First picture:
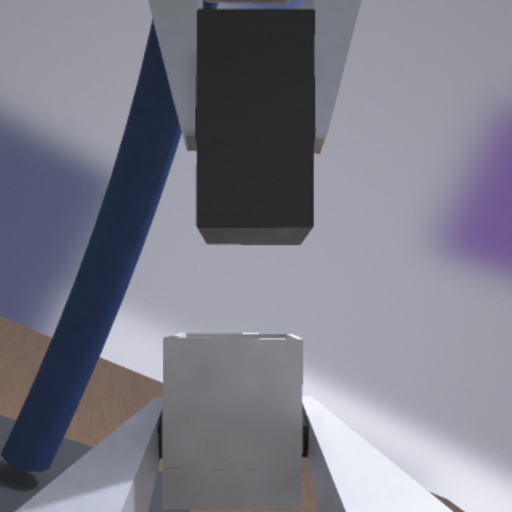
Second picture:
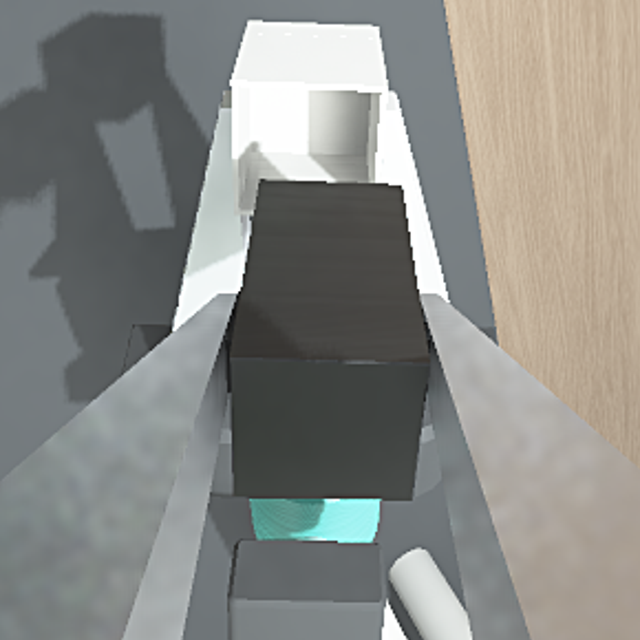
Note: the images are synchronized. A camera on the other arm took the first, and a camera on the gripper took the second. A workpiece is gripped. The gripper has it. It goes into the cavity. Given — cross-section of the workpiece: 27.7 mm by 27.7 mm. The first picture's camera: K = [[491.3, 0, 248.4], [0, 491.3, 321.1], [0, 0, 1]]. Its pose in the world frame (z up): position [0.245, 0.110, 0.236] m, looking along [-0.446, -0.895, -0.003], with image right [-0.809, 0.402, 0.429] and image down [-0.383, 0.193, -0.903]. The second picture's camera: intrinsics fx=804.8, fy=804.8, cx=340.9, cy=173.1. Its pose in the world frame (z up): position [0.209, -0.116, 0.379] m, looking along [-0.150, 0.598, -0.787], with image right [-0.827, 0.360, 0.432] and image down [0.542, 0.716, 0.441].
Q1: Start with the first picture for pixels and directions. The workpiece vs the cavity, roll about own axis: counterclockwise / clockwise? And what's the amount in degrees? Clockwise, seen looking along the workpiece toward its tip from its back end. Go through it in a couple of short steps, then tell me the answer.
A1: Across its tip, its midline runs from (201, 237) to (306, 237)
Matched to the cavity, that would run from (201, 237) to (306, 237)
So it's rolled about 0°
Answer: 0°
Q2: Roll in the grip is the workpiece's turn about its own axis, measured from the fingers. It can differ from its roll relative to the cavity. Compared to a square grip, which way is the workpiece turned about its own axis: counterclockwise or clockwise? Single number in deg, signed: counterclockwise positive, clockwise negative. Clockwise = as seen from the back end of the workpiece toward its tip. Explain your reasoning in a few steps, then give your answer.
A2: Across its tip, its midline runs from (201, 237) to (306, 237)
Square in the fingers, that would run from (201, 236) to (306, 237)
So it's rolled about 2° clockwise
Answer: -2
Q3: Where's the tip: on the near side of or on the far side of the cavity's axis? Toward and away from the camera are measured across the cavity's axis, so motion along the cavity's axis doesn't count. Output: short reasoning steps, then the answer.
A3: The first picture: tip at (254, 237), cavity at (235, 335)
The second picture: tip at (328, 241), cavity at (307, 153)
Let g be the gap along the axis, d the offset away from the first picture's camera, and s the offset to the right in the first picture
s ≈ 5.0 mm
In the first picture it looks 26.0 mm out along the axis: 1.0 g + 0.04 d = 26.0
In the second picture it looks 17.4 mm out along the axis: 0.45 g - 0.89 d - 0.03 s = 17.4
Solving: g = 26.3 mm, d = -6.4 mm
Answer: Near side
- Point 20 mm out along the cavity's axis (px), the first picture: (235, 263)
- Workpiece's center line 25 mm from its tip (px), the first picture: (254, 142)
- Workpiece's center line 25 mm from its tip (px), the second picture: (327, 319)
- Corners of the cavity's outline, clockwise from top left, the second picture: (237, 86), (381, 91), (372, 214), (239, 210)
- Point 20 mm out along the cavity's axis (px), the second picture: (305, 197)
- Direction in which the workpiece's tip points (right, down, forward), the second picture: [-0.01, -0.47, 0.88]
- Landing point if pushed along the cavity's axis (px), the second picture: (328, 178)
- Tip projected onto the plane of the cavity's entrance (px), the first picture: (253, 336)
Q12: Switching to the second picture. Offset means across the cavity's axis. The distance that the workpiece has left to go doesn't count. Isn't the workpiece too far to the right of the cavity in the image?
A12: Yes
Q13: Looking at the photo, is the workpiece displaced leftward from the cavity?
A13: No
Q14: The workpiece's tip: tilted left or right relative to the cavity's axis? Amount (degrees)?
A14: 0°
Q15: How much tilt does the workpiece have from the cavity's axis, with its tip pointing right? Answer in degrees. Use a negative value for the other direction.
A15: 0
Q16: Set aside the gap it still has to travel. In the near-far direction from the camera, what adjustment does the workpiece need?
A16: Move it nearer the camera.
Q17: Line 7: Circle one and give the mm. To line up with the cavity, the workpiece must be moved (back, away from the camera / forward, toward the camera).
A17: Forward, toward the camera, 6.4 mm
